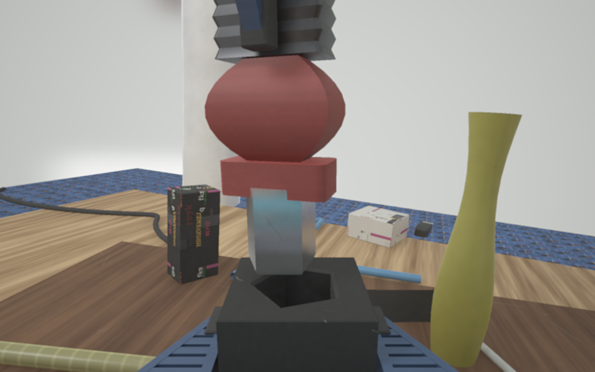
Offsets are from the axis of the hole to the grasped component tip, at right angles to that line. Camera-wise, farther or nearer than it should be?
Farther
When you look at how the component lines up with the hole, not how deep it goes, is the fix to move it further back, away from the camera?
No
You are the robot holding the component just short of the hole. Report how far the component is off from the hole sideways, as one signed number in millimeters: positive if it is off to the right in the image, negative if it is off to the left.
-5.3 mm
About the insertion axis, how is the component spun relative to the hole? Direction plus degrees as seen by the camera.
CW 19°
